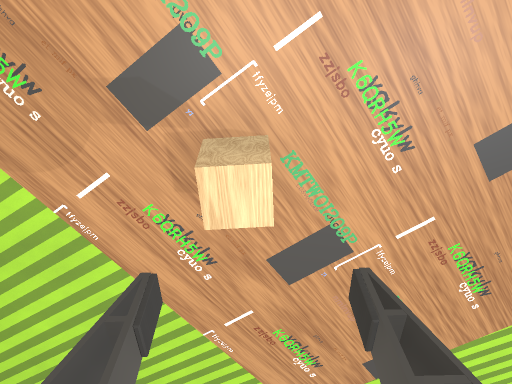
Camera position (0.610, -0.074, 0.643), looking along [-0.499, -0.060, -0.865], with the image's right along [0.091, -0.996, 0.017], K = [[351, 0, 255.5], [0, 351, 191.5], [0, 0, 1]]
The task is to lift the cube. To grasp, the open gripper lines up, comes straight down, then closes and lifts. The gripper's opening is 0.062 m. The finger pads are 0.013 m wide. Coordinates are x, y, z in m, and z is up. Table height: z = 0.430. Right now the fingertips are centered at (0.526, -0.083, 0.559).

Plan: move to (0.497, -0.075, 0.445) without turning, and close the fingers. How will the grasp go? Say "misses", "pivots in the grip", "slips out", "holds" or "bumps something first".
holds
